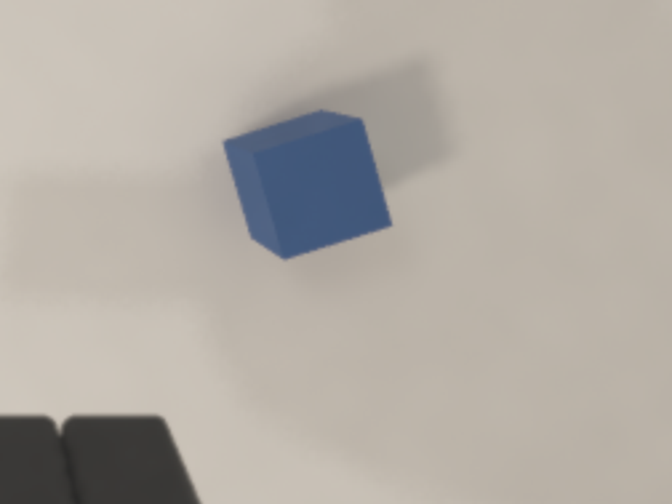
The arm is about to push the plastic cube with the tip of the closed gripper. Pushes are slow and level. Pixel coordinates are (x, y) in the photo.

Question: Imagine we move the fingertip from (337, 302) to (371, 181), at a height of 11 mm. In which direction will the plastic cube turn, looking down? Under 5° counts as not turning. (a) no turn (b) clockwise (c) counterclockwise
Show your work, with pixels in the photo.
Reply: In the photo, it goes mostly up.
The center of mass is at (303, 181).
The push's line passes right of the center of mass.
Pushing up, right of the center of mass, turns it counterclockwise.
Answer: c
